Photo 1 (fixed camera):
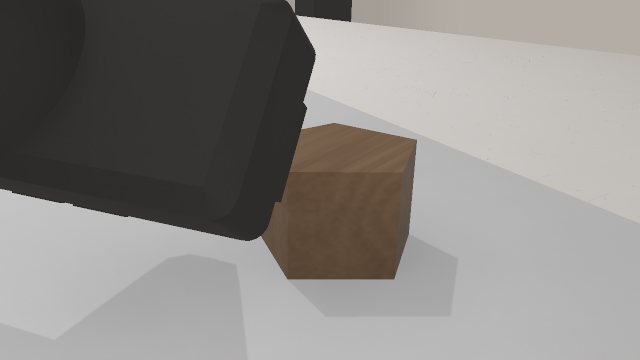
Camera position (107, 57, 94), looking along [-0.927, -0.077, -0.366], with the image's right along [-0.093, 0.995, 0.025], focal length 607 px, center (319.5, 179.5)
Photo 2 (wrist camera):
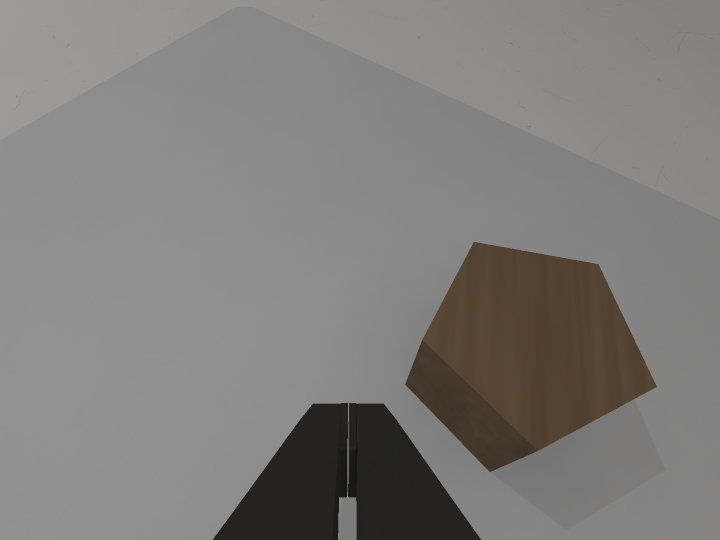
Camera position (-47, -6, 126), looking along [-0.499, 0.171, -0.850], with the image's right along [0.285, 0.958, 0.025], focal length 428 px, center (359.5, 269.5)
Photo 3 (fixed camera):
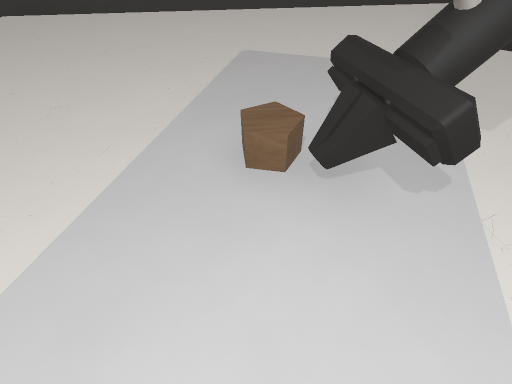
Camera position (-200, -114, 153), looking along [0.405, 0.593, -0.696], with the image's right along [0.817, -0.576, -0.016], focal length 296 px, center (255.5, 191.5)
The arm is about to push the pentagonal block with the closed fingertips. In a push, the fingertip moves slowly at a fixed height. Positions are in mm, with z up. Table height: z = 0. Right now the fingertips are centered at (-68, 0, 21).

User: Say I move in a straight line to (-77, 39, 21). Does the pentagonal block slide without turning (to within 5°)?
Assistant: No.

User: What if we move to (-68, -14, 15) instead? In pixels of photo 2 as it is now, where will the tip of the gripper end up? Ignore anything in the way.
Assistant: (291, 448)

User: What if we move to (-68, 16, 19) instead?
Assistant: (409, 408)

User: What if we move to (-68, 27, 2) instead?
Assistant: (438, 412)

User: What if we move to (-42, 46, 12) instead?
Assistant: (559, 488)
